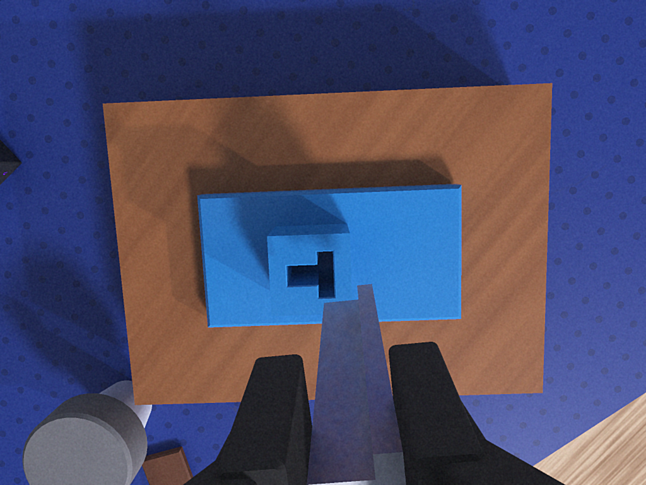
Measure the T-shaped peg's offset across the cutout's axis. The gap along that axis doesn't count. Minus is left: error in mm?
8.9 mm
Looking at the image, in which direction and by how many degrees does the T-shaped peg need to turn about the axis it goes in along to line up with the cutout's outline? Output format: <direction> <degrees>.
clockwise 4
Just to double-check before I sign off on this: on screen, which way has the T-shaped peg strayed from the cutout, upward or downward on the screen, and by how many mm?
Downward, 4.3 mm
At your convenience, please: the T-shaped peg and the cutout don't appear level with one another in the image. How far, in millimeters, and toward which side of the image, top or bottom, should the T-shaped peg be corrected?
Toward the top, 4.3 mm
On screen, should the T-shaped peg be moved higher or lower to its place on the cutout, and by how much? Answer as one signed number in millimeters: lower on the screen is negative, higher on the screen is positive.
+4.3 mm
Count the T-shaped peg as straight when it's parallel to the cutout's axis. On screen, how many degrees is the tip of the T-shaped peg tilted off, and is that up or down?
5°, up
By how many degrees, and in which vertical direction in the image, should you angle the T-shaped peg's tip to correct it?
5° down
